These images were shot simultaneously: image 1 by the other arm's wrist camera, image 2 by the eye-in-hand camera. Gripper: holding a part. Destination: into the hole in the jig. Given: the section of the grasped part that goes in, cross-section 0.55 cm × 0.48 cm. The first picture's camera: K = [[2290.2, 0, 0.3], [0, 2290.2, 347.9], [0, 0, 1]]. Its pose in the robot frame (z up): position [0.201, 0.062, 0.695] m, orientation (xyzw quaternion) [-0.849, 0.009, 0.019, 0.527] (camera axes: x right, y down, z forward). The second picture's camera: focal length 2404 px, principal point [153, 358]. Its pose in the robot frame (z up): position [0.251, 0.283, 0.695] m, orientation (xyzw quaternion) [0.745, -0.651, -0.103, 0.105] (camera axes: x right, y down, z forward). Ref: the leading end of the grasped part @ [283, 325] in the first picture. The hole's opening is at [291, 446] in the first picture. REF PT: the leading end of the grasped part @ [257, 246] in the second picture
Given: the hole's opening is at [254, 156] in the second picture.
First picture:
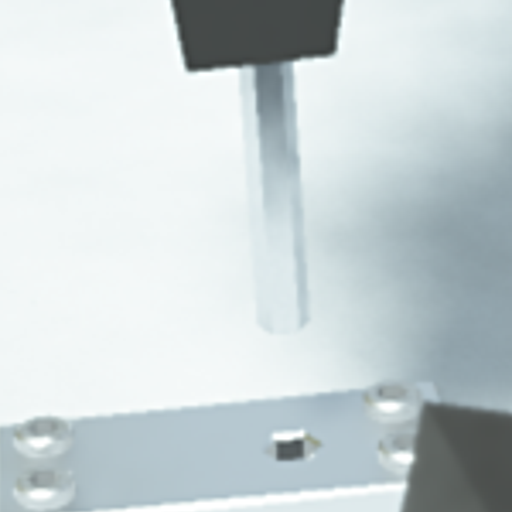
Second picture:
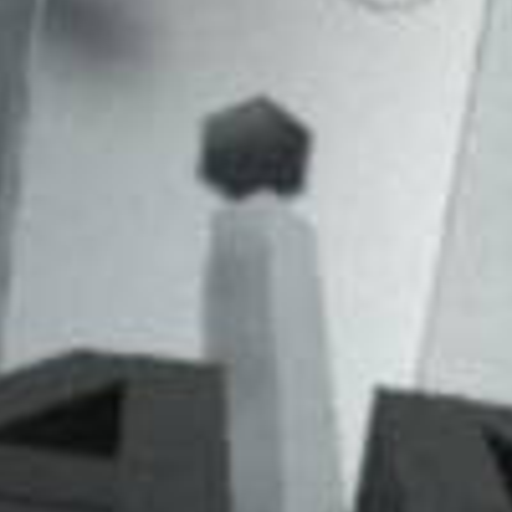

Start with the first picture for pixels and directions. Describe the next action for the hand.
It's lined up and straight, so guide it straight in.
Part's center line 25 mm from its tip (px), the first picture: [268, 99]
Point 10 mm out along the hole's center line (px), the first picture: [285, 363]
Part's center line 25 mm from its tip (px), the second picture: [267, 472]
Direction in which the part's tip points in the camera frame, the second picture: [0.03, -0.36, 0.93]
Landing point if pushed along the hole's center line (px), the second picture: [254, 155]
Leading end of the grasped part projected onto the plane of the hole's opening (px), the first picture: [292, 446]
